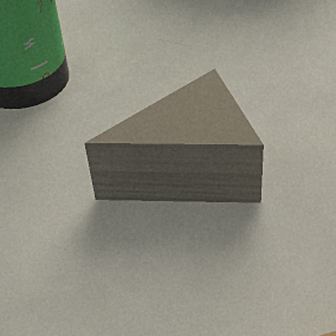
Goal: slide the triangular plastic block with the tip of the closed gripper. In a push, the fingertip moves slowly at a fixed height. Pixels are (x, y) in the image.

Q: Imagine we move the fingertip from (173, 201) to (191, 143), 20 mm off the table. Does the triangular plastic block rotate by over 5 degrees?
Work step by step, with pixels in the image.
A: In the image, it goes mostly up.
The center of mass is at (189, 146).
The push's line passes through the center of mass.
Pushing up, through the center of mass, slides it with almost no turn.
Answer: No.
